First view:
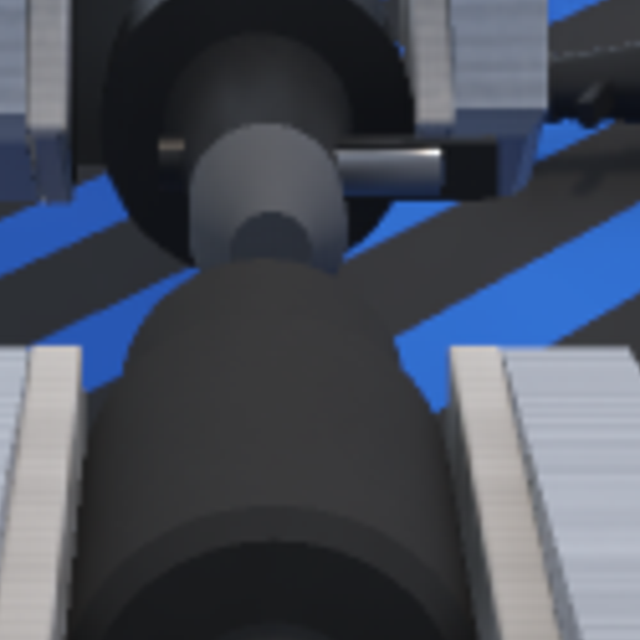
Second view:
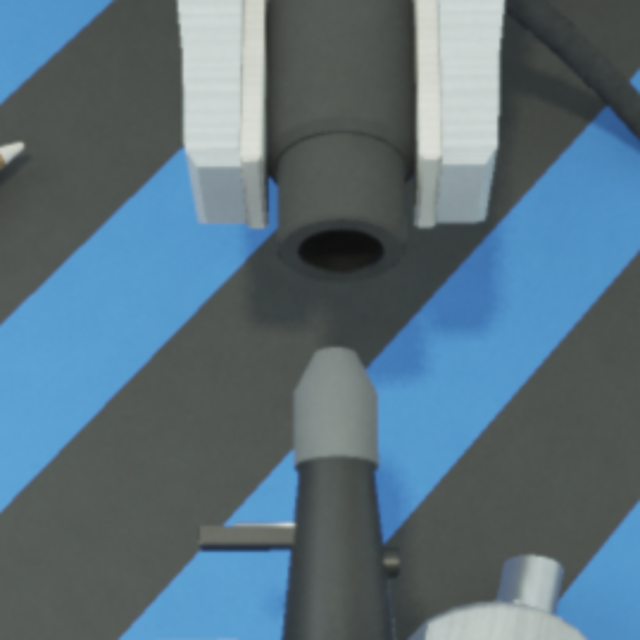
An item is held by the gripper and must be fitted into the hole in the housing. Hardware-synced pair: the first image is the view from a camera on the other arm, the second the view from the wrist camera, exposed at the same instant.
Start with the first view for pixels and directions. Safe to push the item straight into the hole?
No. Tilt the item's rear end 6° towards the camera, pivoting on its tip. Shift the item 1 mm left and 2 mm away from the camera. Then push it straight in.
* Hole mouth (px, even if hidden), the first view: (262, 390)
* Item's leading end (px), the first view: (270, 252)
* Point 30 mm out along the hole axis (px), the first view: (256, 190)
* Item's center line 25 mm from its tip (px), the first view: (260, 152)
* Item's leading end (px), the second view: (335, 355)
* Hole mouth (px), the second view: (341, 252)
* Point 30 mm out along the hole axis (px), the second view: (341, 507)
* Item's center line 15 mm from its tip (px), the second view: (336, 492)
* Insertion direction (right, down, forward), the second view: [0.01, -0.94, 0.33]
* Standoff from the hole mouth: 14 mm
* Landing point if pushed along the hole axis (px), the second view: (335, 241)
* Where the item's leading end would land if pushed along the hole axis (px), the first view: (275, 348)
